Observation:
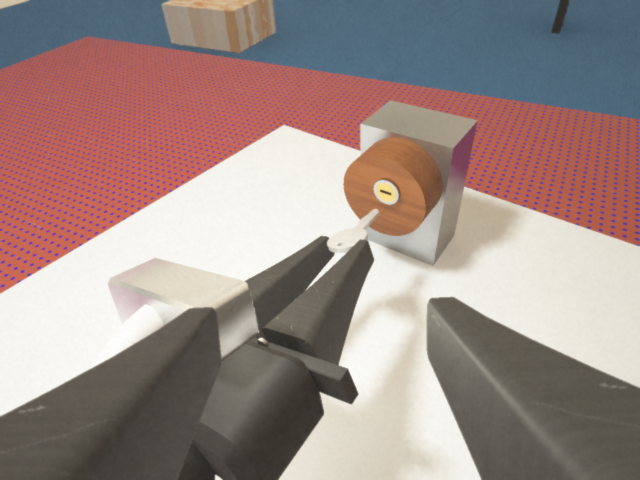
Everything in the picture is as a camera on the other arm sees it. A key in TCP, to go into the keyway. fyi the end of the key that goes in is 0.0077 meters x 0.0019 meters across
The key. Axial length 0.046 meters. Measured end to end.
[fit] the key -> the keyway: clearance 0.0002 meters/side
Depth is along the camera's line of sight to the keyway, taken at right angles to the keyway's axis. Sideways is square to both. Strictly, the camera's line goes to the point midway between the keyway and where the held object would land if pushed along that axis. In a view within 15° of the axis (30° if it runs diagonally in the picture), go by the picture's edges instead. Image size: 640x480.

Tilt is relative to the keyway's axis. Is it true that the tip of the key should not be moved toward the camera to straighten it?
No

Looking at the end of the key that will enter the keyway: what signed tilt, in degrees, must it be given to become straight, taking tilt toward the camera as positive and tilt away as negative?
5°

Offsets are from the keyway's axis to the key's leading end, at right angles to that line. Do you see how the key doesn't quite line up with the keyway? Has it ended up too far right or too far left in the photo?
It's ended up too far right.

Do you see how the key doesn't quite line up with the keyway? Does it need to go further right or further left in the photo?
It needs to go further left.

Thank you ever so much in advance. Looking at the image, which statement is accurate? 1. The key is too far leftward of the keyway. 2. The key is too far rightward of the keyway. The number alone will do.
2

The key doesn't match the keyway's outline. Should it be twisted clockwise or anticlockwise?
clockwise

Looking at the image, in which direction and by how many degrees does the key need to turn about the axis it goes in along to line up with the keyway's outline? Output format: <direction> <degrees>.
clockwise 20

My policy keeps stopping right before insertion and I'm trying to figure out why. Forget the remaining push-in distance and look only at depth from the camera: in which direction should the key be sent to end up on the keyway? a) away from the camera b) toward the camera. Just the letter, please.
b
